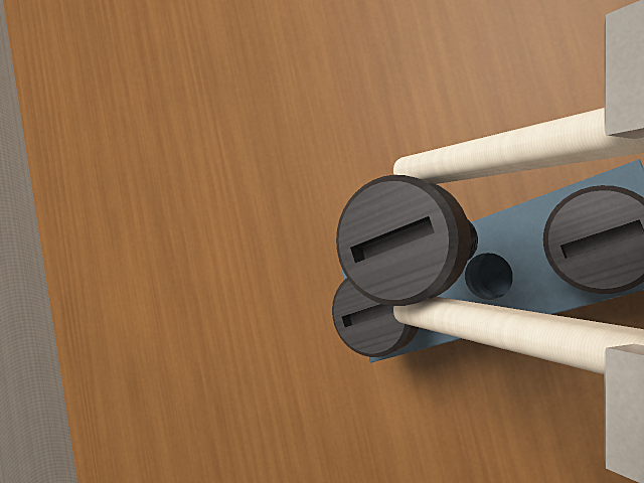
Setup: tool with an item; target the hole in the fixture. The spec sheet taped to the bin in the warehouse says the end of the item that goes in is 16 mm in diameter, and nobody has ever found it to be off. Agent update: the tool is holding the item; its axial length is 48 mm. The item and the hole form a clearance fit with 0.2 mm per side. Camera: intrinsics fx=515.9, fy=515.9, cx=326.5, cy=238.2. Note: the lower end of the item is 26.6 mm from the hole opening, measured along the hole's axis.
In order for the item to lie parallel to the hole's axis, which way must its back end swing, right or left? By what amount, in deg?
right, 1°
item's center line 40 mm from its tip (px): [404, 240]
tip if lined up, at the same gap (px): [468, 281]
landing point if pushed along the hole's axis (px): [474, 239]
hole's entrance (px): [488, 276]
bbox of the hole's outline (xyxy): [464, 252, 512, 299]
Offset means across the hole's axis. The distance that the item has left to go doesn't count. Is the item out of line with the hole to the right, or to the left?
left
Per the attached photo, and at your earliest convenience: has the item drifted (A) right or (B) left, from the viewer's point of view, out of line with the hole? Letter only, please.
B
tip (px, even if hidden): [453, 240]
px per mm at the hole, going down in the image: 2.9
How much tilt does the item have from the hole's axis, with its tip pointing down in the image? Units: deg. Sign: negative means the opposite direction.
0
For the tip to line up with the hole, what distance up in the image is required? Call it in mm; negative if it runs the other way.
-13
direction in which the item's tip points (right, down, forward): [0.51, 0.00, 0.86]
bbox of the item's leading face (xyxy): [430, 216, 476, 263]
